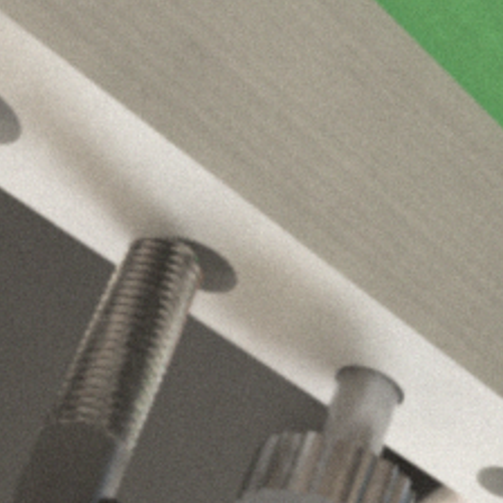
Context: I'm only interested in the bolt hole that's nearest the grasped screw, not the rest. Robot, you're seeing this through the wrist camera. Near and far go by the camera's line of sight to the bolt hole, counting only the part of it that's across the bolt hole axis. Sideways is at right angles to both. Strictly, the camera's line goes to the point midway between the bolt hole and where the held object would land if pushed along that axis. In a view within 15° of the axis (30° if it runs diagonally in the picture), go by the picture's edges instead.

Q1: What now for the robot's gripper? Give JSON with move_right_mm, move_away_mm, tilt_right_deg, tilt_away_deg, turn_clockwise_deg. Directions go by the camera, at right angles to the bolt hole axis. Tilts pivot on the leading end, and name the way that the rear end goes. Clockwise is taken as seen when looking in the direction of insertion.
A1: {"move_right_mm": 3.6, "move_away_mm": 0.9, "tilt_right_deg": -2, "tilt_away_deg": 10, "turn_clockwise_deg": 0}
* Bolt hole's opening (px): (197, 266)
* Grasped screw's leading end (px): (166, 260)
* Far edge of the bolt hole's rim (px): (187, 284)
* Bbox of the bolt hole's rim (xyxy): [155, 237, 237, 293]
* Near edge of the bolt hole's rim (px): (207, 246)
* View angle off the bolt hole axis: 56°
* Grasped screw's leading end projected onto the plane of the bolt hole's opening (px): (172, 249)
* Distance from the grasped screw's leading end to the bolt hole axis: 3.7 mm
